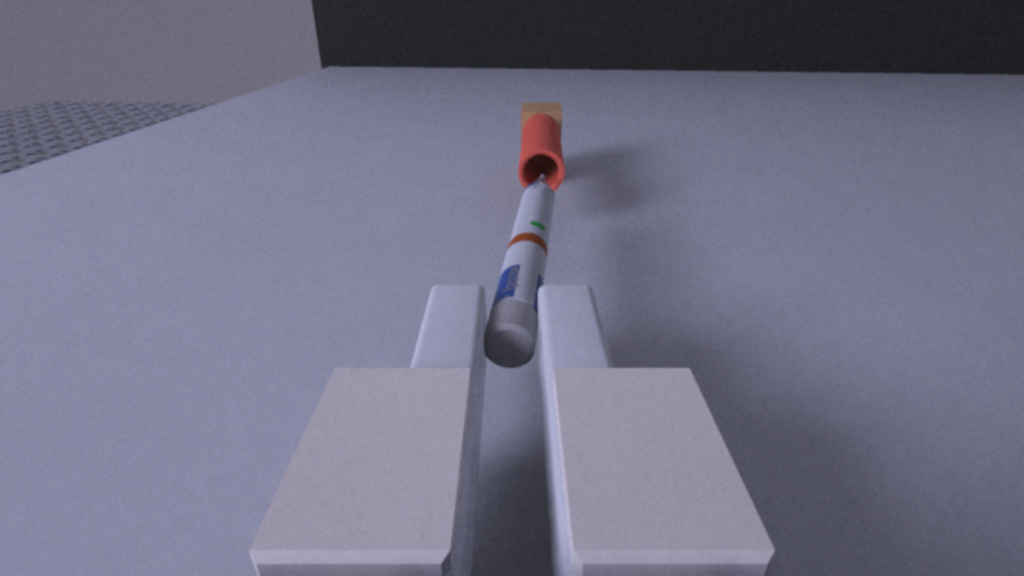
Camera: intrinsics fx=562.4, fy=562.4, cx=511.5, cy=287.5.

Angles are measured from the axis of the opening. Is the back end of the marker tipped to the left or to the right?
left

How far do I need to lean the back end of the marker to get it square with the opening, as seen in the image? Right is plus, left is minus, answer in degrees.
4°

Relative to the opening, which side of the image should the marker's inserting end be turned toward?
Left
